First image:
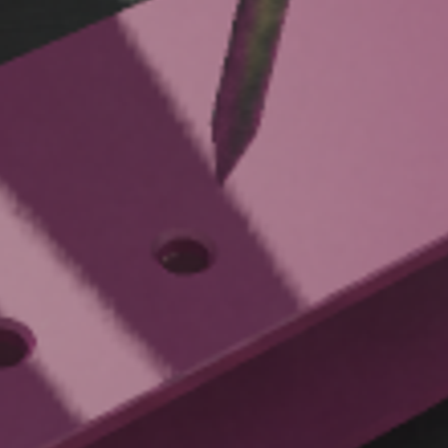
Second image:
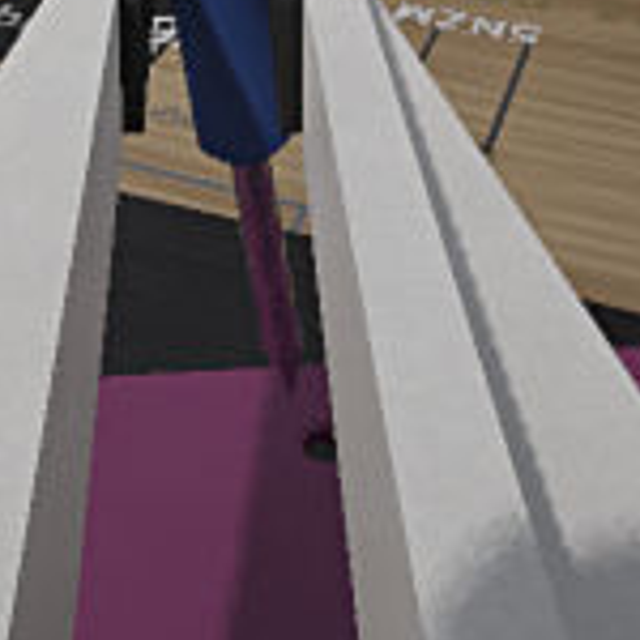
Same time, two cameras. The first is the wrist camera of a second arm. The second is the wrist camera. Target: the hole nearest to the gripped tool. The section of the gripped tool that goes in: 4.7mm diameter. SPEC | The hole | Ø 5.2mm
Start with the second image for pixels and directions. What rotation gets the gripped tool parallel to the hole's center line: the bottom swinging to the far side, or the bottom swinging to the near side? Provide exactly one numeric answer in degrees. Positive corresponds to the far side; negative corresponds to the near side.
-1
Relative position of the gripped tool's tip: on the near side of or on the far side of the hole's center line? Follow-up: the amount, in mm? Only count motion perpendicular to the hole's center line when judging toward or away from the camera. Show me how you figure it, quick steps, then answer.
The second image: bottom at [291, 393], hole at [324, 440]
The first image: bottom at [220, 182], hole at [184, 251]
Let g be the gap along the axis, d the offset away from the second image's camera, and s the offset to the right in the second image
s ≈ -4.0 mm
In the second image it looks 4.7 mm out along the axis: 0.74 g + 0.67 d + 0.01 s = 4.7
In the first image it looks 6.9 mm out along the axis: 0.71 g - 0.6 d - 0.36 s = 6.9
Solving: g = 7.1 mm, d = -0.7 mm
Final answer: Near side, 0.7 mm
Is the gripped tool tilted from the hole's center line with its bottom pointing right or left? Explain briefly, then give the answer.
Bottom at [291, 393]
50 mm back along its center line: [225, 19]
If it were straight, that would be at [294, 12]
The difference has a component of 68.7 px left
At about 8.91 px/mm, that's 68.7 / 8.91 = 7.7 mm
Its top leans asin(7.7 / 50) = 9° that way, so its bottom points right
Final answer: Right
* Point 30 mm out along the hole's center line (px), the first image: [201, 17]
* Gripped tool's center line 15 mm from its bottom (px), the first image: [250, 59]
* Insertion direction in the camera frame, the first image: [-0.04, 0.74, 0.67]
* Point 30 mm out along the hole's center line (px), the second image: [327, 223]
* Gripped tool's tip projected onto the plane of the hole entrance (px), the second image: [291, 442]
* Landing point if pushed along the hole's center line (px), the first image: [216, 234]
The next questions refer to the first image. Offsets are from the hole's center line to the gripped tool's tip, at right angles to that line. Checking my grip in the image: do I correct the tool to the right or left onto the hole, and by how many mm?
Left, 3.1 mm
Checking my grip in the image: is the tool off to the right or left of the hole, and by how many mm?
Right, 3.1 mm
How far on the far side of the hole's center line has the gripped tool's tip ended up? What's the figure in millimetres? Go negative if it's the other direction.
2.7
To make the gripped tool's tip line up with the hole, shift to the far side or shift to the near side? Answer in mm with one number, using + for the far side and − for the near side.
-2.7
